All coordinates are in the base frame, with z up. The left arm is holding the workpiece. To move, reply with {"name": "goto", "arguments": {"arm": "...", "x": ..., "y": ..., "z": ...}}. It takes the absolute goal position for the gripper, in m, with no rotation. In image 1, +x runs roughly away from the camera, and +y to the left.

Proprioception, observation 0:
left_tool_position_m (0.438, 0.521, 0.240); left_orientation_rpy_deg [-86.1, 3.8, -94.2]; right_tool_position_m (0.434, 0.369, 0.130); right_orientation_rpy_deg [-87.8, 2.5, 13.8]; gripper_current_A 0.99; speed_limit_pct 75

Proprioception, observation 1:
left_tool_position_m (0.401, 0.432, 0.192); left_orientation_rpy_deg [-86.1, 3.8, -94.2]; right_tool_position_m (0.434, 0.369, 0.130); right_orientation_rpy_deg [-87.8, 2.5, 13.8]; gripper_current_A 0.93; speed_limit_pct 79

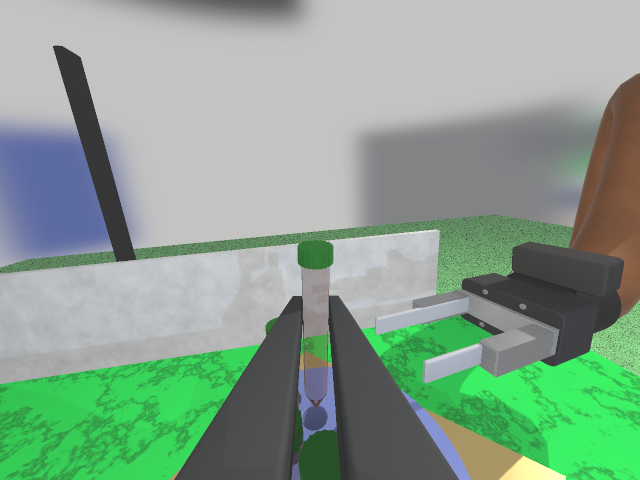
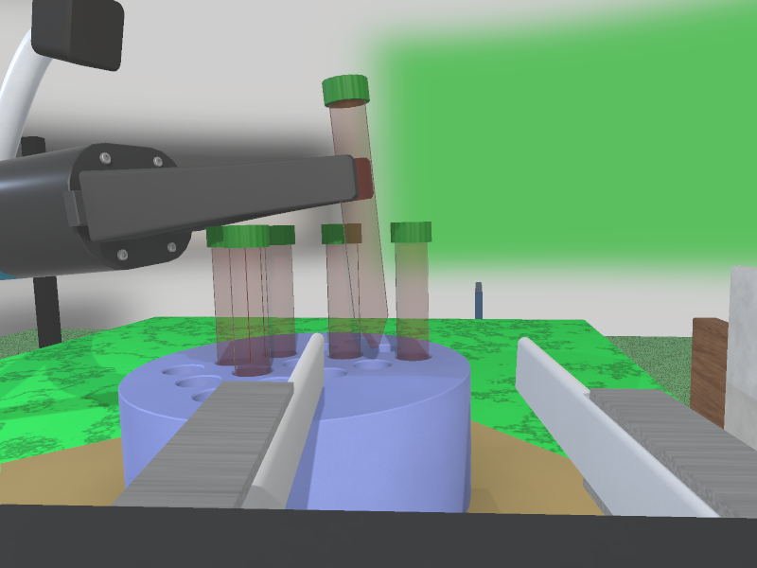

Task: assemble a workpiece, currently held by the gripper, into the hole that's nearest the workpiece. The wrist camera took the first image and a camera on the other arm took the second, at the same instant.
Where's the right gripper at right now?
(0.434, 0.369, 0.130)
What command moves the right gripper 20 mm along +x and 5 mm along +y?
{"name": "goto", "arguments": {"arm": "right", "x": 0.454, "y": 0.374, "z": 0.130}}
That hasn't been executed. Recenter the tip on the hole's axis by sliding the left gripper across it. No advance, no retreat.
{"name": "goto", "arguments": {"arm": "left", "x": 0.399, "y": 0.434, "z": 0.192}}
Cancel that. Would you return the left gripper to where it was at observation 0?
{"name": "goto", "arguments": {"arm": "left", "x": 0.438, "y": 0.521, "z": 0.240}}
